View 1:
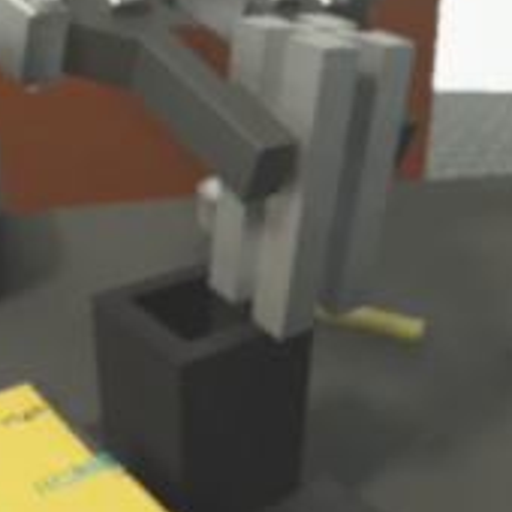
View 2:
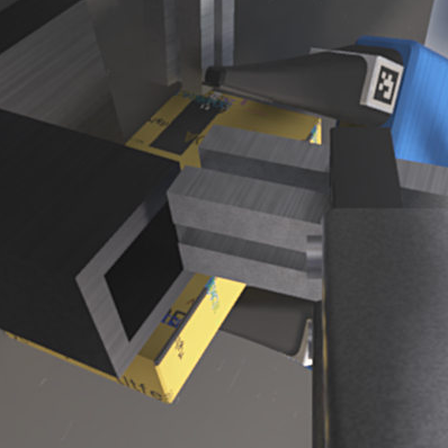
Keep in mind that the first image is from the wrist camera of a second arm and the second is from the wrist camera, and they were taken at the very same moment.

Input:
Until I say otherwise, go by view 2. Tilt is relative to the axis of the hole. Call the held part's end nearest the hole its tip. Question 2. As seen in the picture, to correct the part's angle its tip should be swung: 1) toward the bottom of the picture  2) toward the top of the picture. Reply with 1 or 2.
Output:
2

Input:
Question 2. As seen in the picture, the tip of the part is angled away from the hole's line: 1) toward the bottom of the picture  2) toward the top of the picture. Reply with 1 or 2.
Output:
1

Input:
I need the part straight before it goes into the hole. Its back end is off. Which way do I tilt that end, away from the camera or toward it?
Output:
Toward the camera.
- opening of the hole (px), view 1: (200, 304)
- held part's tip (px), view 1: (286, 295)
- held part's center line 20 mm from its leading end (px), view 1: (301, 195)
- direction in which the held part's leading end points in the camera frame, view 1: [-0.10, 0.88, 0.46]
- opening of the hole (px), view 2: (149, 271)
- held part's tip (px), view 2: (198, 197)
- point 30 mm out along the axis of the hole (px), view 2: (293, 322)
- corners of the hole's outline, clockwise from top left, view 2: (169, 198), (185, 267), (129, 343), (103, 275)
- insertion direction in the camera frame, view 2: [-0.92, -0.28, 0.27]
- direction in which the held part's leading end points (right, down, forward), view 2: [-0.96, -0.20, 0.20]
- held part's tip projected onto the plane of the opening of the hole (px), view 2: (178, 190)
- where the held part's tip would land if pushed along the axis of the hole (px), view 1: (285, 317)
